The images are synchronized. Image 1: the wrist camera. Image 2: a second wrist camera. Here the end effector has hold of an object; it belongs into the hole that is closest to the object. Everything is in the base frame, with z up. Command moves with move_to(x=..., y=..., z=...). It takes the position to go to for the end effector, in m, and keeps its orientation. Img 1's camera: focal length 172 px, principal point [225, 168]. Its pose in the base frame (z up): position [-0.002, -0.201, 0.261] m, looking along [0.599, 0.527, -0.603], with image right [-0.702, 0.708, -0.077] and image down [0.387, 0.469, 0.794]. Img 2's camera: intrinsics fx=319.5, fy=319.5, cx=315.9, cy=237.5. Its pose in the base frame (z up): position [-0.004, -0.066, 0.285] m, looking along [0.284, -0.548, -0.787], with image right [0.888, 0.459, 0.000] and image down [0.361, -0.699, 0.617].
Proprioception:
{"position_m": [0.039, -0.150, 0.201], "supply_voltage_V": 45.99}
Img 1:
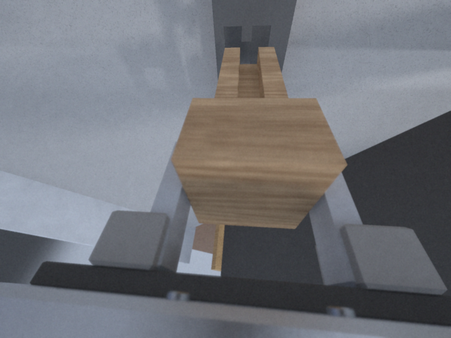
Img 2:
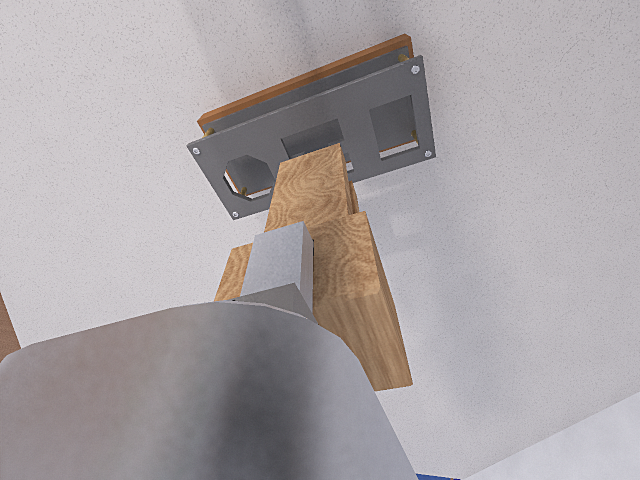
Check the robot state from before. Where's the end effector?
[0.039, -0.150, 0.201]
